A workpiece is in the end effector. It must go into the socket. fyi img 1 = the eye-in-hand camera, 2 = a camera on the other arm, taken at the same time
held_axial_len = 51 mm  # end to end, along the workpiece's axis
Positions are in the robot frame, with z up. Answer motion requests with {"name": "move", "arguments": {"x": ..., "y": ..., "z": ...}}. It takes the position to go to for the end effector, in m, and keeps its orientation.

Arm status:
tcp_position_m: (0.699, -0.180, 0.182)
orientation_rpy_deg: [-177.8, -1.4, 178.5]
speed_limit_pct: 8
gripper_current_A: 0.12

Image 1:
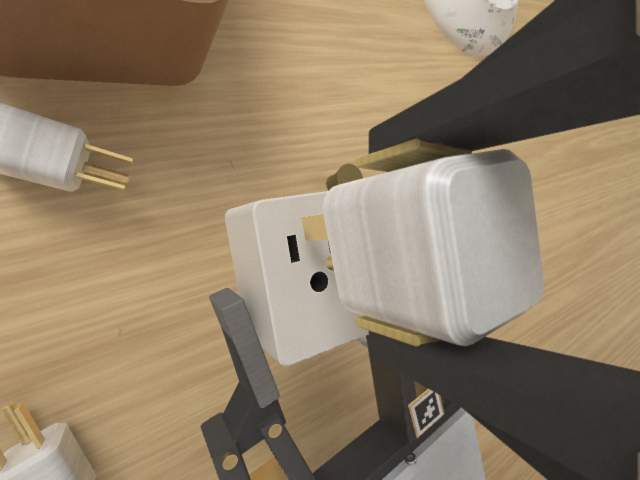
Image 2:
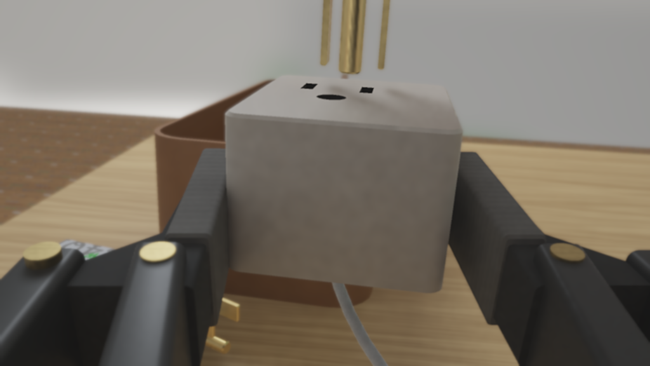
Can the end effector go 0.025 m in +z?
{"name": "move", "arguments": {"x": 0.699, "y": -0.180, "z": 0.207}}
